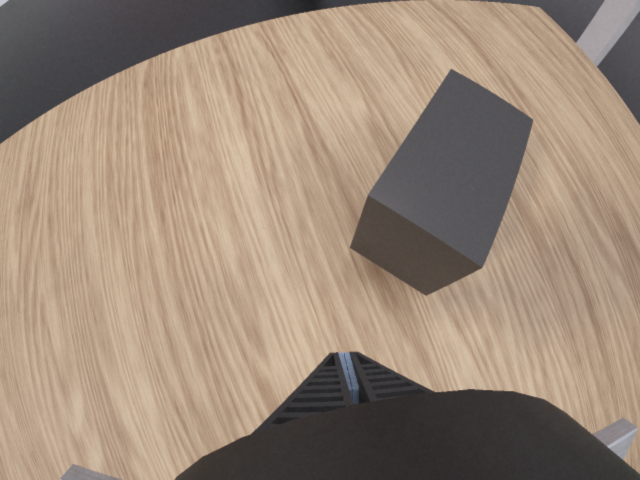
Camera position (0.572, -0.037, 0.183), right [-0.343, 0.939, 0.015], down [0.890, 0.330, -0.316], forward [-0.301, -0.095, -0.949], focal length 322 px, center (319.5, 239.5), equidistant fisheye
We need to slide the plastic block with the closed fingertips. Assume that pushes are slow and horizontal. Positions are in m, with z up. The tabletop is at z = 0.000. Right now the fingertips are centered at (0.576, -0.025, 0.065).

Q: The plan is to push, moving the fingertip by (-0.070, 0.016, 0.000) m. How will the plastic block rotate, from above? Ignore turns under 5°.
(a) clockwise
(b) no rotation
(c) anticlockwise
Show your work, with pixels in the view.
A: The push goes from (343, 365) to (433, 212).
In the view, it goes mostly up.
The center of mass is at (443, 183). Projected to the push's height, it's at (464, 155).
The push's line passes through the center of mass.
Pushing up, through the center of mass, slides it with almost no turn.
Answer: b

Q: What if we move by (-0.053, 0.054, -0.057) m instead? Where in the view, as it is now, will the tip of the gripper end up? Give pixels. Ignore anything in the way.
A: (452, 298)

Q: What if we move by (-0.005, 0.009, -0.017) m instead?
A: (364, 358)

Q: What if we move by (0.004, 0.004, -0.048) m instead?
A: (339, 369)

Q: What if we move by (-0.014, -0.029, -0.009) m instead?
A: (285, 305)

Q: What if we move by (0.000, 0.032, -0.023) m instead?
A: (406, 383)

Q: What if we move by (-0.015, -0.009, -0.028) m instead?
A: (330, 324)

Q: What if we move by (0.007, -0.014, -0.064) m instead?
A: (304, 360)

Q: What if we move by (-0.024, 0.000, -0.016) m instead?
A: (359, 308)
